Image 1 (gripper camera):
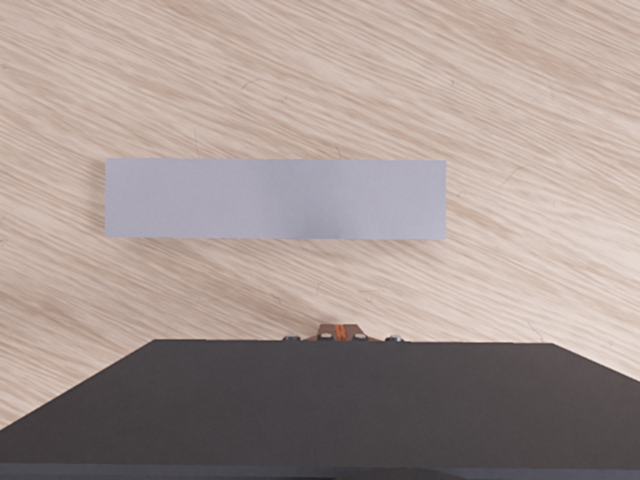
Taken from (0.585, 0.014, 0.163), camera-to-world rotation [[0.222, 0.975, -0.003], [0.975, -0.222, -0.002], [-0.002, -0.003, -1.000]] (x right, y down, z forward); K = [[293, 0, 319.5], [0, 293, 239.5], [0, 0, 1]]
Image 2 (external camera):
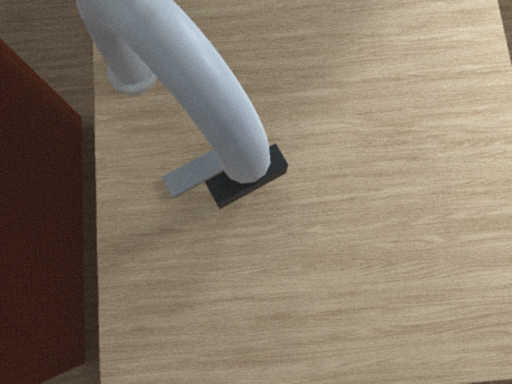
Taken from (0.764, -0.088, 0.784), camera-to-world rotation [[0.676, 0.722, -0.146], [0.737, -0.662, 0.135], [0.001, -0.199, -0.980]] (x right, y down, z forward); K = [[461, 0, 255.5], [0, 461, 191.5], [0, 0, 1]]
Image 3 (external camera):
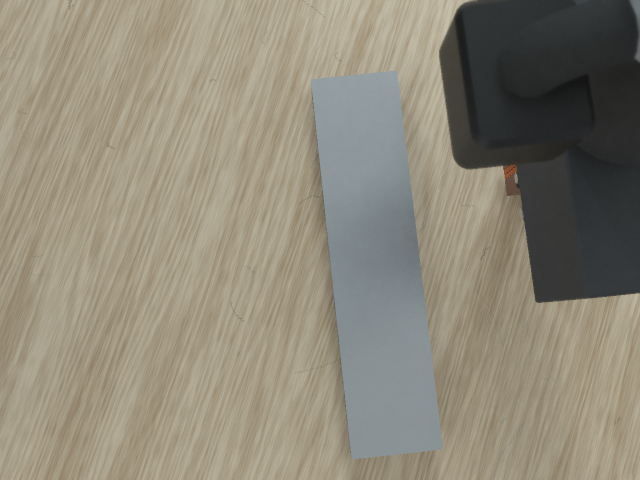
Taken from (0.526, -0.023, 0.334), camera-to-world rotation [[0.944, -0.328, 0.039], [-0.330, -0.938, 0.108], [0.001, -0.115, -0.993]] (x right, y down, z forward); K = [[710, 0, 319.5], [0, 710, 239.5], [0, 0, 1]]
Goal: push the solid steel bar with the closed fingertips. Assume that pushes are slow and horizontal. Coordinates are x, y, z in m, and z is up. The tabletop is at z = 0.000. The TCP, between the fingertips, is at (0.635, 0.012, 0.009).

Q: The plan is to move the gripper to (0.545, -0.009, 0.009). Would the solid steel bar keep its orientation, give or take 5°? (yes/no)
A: yes

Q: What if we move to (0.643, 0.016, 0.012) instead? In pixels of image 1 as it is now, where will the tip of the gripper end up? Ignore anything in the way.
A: (349, 349)
